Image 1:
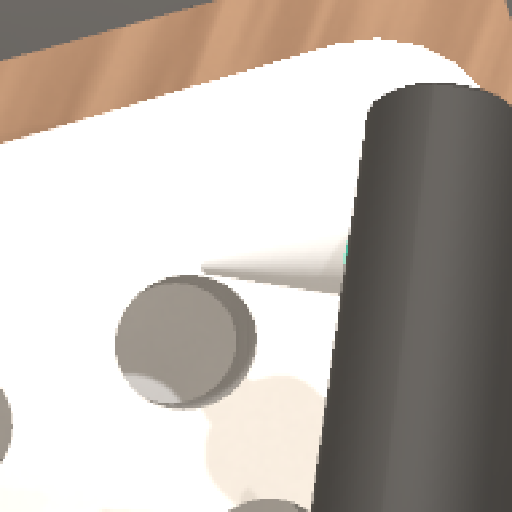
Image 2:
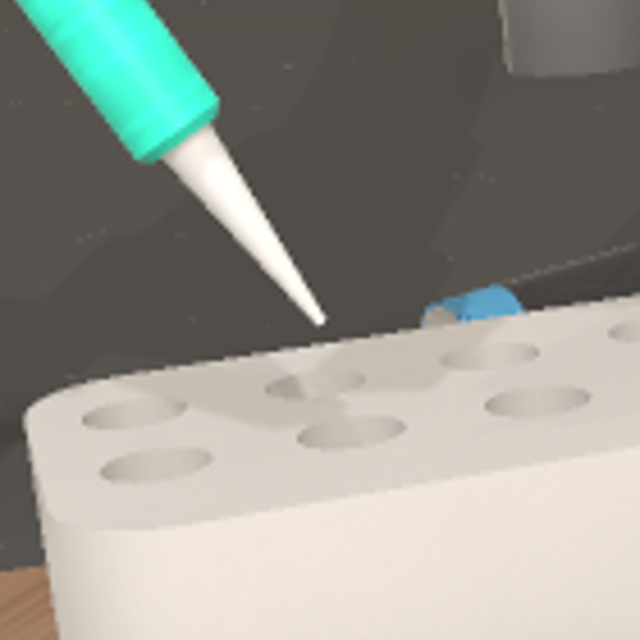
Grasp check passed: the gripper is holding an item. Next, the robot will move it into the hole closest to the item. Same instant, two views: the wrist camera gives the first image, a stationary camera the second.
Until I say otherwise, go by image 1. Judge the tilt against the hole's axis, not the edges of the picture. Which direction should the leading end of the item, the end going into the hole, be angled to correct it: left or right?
right
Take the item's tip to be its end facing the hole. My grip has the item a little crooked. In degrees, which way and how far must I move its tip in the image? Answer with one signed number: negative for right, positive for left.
-31°
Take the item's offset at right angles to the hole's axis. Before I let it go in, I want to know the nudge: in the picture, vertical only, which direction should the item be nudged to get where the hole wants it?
Down
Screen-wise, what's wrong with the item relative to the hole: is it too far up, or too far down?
It's too far up on the screen.
